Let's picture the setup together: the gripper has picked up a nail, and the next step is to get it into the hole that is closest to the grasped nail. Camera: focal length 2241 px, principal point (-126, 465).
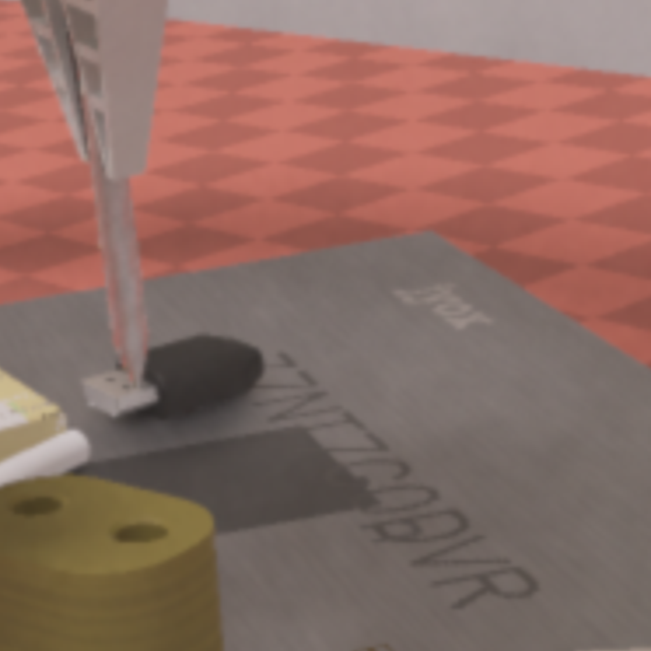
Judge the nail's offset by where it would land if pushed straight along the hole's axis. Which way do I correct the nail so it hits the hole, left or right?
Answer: left
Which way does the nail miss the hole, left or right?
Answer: right
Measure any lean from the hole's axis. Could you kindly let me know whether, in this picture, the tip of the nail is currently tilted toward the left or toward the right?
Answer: The tip is tilted toward the right.
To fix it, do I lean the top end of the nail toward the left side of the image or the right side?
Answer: Right side
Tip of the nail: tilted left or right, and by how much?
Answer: Right by 1.6°
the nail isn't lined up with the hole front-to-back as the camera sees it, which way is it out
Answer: back, away from the camera
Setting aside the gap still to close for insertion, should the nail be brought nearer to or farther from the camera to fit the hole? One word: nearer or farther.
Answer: nearer
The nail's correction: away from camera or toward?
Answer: Toward the camera.
